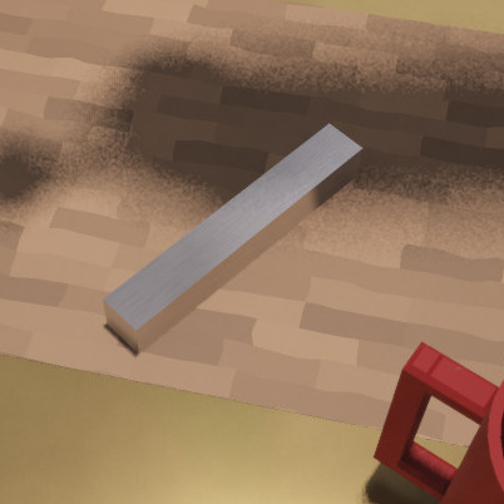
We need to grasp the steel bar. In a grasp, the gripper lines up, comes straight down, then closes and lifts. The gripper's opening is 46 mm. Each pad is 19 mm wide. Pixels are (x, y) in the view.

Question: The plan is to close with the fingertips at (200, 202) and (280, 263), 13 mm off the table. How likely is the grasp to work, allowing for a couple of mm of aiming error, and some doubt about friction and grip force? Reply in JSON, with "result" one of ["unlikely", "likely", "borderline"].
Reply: {"result": "likely"}
